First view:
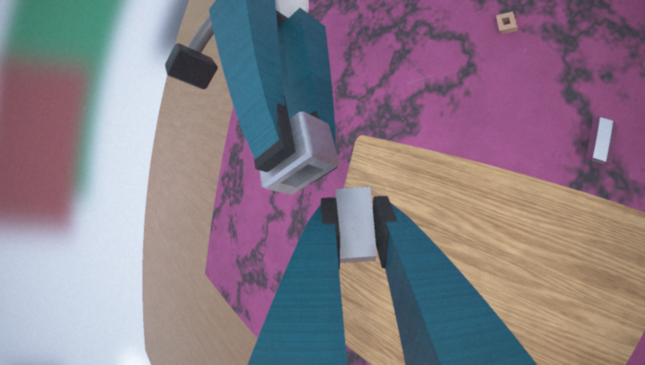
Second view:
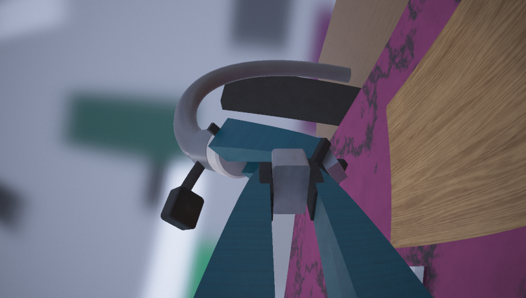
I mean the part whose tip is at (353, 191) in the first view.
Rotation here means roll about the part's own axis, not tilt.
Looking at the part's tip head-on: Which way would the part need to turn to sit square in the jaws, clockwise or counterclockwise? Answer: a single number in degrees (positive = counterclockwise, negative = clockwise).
6
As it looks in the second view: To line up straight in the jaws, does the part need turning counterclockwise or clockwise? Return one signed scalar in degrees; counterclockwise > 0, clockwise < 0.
6
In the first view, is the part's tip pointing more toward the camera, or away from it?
Away
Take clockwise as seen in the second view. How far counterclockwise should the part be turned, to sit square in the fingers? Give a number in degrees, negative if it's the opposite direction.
6
